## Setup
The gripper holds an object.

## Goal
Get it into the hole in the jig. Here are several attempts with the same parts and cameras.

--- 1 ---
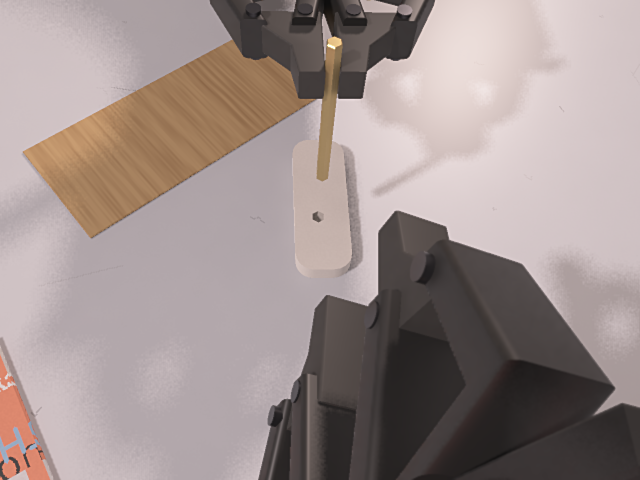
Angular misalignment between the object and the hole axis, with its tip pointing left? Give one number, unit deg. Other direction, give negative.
0

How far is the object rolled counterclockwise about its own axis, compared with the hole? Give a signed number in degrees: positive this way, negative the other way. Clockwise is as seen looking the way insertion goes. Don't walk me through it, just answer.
0

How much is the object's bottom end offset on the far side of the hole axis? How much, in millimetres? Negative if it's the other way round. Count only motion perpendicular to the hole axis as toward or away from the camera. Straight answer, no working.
0.0

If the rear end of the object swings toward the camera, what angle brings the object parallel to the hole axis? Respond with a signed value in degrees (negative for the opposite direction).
0

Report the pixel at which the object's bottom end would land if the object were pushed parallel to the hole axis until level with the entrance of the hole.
(318, 216)

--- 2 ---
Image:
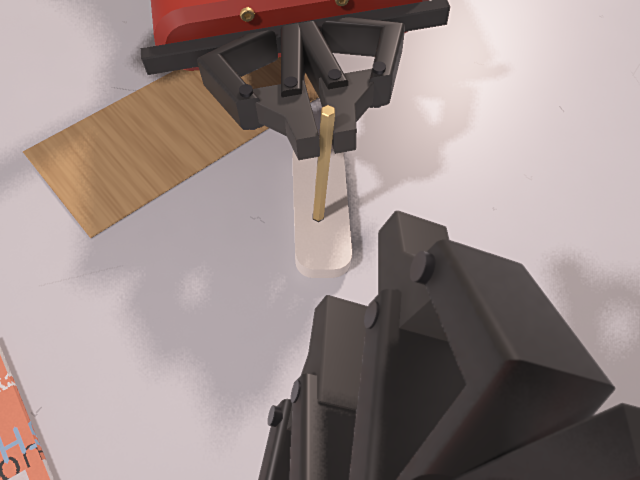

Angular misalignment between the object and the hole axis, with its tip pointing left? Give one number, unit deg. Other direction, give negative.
0

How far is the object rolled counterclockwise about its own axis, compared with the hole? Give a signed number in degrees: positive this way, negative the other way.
0

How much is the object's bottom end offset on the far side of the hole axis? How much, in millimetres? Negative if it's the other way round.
0.1

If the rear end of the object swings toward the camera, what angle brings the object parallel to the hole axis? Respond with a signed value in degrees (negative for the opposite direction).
0

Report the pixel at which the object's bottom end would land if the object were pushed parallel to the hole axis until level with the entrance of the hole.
(318, 216)

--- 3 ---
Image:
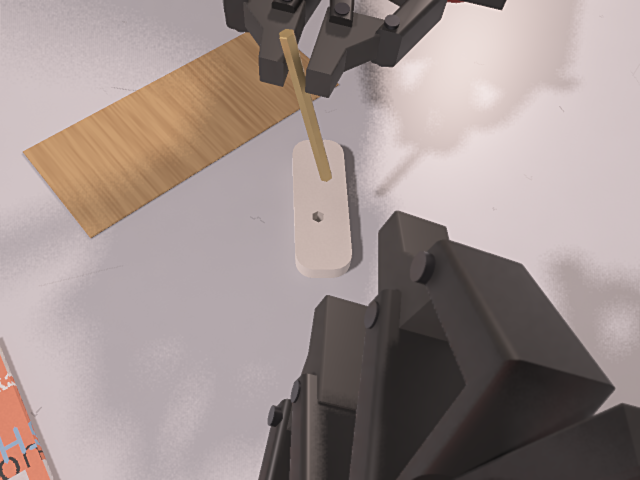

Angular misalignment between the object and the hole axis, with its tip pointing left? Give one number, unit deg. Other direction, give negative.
-14

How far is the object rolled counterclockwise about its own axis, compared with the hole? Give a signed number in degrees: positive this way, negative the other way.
2

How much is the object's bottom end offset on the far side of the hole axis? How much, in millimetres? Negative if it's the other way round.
0.2

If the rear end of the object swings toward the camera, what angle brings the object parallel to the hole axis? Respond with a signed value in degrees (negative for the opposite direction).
4

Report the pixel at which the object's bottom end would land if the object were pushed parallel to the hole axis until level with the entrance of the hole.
(322, 216)

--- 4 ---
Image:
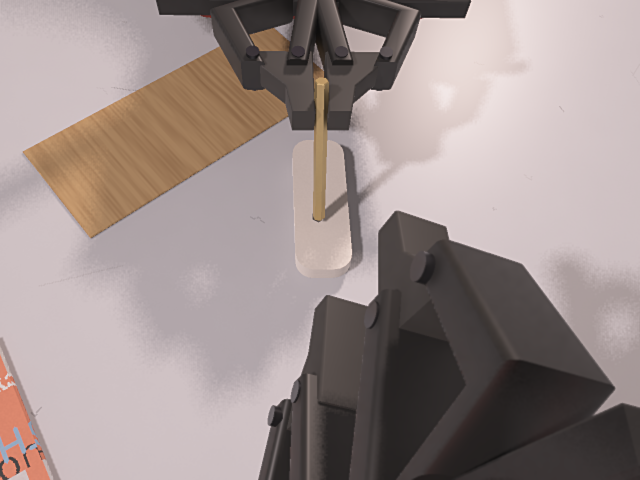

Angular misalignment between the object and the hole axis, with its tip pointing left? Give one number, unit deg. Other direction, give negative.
-3

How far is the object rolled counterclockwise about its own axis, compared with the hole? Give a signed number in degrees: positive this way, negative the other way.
17

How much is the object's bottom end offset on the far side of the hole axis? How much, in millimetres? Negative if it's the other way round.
-1.5

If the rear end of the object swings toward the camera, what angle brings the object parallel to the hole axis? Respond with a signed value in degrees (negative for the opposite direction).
12

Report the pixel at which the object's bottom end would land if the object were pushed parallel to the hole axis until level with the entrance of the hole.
(318, 220)
